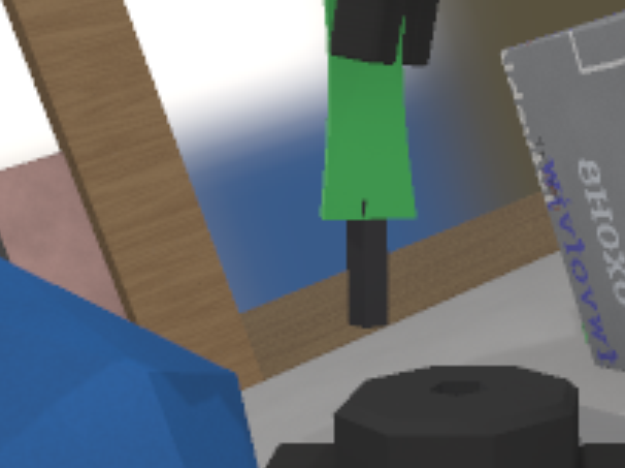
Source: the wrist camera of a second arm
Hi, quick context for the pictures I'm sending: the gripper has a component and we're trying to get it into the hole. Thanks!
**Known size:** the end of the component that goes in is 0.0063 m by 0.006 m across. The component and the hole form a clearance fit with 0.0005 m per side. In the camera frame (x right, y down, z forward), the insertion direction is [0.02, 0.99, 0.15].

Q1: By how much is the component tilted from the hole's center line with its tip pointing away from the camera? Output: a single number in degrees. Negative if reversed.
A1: +1
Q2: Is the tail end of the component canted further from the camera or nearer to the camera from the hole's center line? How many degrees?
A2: 1° nearer
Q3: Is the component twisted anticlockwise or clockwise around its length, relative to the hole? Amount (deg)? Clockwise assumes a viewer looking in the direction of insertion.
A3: Hard to tell from this view: probably between 16° clockwise and 20° anticlockwise. A closer look or another angle would help.
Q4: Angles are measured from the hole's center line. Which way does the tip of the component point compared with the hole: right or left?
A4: Left
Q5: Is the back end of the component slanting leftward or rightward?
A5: It slants rightward.
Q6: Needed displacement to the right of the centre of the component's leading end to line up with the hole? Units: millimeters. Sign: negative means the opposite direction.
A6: +12
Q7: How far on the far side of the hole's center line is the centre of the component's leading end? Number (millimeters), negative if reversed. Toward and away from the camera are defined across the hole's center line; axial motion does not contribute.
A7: +41
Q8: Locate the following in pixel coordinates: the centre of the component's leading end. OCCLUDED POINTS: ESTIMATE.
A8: (370, 324)
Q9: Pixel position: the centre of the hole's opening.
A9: (458, 387)
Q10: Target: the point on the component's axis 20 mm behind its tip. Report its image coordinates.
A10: (367, 195)
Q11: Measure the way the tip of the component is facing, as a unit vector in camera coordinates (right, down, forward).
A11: [0.00, 0.99, 0.15]
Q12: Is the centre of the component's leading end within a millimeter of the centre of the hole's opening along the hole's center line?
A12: Yes
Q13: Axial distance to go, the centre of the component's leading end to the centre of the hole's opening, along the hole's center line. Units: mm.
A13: 0 mm
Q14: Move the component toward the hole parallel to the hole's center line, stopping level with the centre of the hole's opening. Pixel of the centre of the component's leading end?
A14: (370, 325)
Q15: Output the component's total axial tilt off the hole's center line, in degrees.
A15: 2
